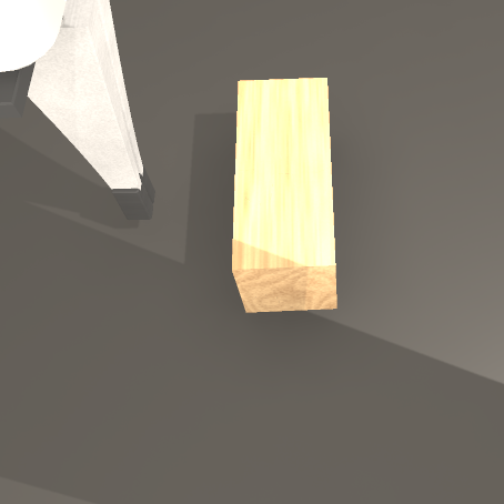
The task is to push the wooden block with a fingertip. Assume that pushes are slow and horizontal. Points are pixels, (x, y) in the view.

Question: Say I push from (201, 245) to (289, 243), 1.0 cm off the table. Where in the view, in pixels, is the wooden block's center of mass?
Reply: (287, 193)

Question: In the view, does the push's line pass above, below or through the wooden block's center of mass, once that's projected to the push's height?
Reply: Below it

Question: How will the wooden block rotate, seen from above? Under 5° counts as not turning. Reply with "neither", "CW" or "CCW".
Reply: CCW
